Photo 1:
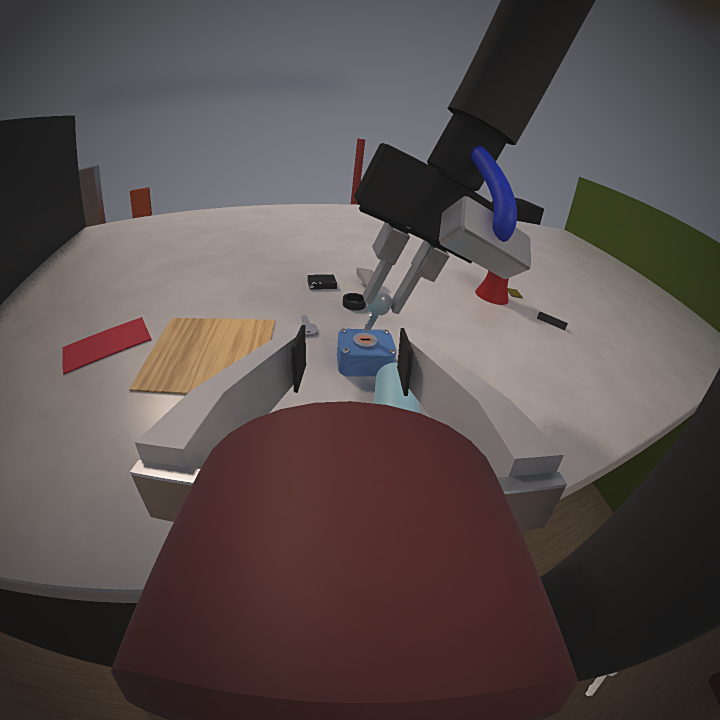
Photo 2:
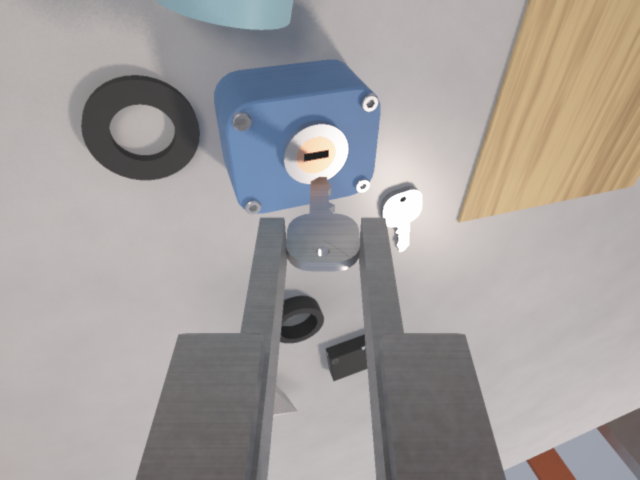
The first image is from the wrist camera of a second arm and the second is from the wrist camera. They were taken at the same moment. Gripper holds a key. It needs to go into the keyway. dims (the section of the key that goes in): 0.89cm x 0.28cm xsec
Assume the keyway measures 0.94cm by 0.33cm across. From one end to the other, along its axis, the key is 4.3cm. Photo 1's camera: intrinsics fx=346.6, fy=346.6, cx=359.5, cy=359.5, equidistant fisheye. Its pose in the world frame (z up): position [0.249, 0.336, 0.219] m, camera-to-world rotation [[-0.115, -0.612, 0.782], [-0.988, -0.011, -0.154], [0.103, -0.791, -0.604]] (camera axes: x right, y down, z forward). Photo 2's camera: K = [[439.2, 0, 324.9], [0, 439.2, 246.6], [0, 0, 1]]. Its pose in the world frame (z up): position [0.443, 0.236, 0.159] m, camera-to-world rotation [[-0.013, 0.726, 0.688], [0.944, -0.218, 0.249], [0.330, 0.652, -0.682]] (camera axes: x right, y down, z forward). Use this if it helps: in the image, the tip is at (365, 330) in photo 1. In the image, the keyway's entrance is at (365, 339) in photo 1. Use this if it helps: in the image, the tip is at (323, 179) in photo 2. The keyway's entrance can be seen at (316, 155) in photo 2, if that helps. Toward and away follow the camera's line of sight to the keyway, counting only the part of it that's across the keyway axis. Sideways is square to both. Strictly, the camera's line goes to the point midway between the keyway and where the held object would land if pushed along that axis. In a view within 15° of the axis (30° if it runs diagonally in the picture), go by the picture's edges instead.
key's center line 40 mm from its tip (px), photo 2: (322, 258)
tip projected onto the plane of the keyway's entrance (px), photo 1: (364, 336)
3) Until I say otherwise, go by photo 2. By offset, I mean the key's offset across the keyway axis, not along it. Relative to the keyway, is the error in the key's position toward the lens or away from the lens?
Away from the lens
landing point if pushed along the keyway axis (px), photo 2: (317, 169)
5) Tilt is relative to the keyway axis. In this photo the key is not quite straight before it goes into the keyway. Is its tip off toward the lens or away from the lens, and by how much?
Away from the lens, 9°
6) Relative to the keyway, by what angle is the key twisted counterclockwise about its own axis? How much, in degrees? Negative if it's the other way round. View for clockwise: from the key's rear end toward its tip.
1
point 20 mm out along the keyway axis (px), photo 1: (367, 322)
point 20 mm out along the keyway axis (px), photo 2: (336, 186)
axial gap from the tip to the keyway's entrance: 6.9 mm
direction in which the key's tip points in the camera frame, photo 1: [-0.42, 0.74, 0.52]
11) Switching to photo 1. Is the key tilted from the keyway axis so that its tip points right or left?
left
